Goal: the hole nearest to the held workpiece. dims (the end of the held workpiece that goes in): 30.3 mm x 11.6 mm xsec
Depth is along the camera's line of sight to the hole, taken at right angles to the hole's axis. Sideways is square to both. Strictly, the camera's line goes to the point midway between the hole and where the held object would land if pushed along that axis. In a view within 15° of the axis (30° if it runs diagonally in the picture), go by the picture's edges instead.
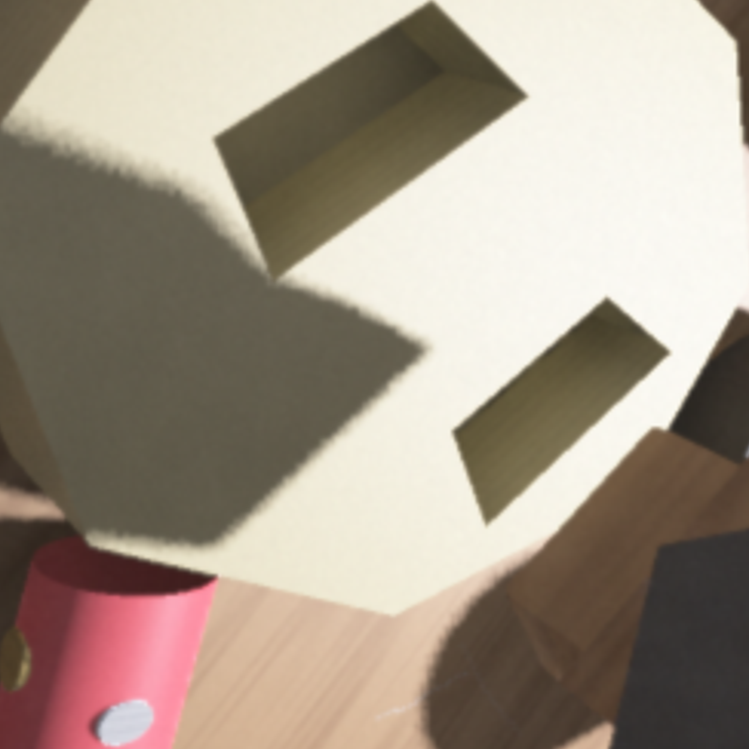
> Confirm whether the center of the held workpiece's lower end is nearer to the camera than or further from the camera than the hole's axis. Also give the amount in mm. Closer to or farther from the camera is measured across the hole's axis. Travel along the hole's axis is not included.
nearer, 7.1 mm

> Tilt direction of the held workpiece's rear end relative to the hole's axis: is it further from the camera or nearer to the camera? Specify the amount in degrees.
nearer, 2°

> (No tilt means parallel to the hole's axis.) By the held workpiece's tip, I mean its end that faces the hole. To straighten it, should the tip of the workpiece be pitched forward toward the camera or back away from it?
The tip should be pitched forward toward the camera.

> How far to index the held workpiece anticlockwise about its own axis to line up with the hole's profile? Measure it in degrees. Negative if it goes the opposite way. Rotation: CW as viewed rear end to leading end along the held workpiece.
-5

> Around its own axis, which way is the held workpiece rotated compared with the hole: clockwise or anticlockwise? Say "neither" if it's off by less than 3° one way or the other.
anticlockwise

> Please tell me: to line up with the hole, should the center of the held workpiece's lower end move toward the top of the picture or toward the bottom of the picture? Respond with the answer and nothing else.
up

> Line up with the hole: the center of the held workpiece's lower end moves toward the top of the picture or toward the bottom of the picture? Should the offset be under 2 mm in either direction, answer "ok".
up
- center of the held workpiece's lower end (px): [606, 530]
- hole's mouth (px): [559, 399]
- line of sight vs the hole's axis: 40°
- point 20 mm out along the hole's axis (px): [653, 451]
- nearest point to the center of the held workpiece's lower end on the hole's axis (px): [692, 473]
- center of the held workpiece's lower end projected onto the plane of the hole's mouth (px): [474, 446]
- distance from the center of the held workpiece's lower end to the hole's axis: 12.8 mm
